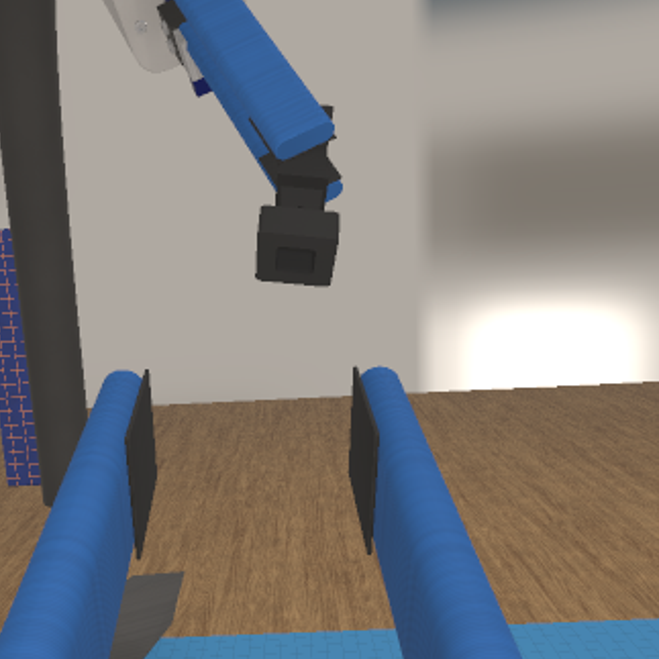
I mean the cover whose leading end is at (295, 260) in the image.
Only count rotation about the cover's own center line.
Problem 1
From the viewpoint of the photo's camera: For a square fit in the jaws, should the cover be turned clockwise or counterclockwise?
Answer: counterclockwise

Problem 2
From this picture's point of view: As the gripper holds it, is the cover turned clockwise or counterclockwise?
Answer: clockwise

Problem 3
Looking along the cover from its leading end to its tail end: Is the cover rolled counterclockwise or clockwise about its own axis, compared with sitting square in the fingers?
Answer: clockwise
